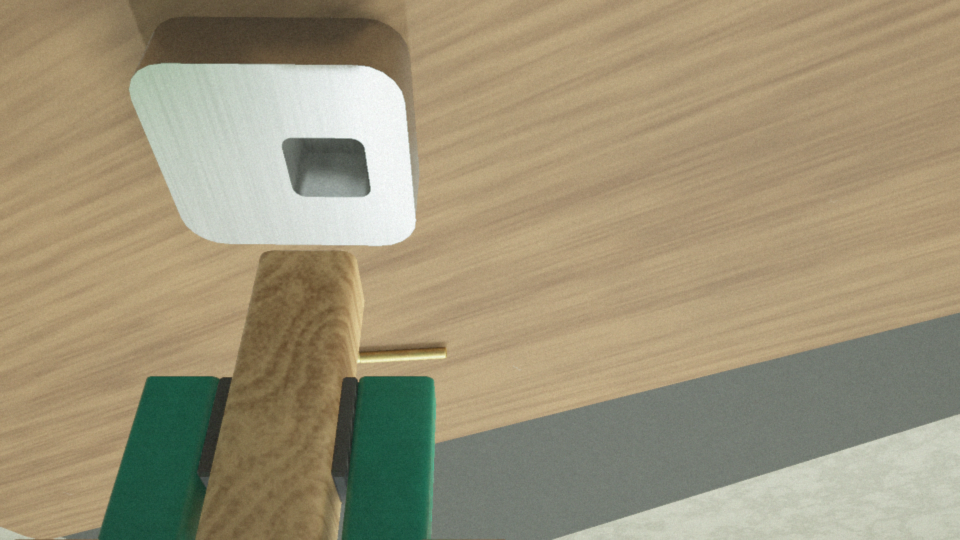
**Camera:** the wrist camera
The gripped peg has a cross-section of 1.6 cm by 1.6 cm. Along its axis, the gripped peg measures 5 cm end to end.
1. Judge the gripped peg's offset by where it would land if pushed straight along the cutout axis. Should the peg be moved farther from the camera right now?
Yes

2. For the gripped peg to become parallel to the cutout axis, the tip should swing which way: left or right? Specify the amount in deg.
right, 1°

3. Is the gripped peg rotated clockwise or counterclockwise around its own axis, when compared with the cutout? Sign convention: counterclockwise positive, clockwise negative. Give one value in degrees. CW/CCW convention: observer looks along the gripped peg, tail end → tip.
0

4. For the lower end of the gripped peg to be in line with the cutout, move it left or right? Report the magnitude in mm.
left, 1.3 mm

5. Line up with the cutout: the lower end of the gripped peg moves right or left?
left
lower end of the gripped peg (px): (314, 277)
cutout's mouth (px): (327, 168)
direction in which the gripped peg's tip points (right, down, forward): [0.00, -0.77, 0.63]
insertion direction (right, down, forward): [0.01, -0.77, 0.63]
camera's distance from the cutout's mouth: 16.6 cm
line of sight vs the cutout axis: 45°
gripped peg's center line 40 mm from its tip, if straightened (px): (272, 501)
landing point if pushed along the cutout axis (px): (338, 148)
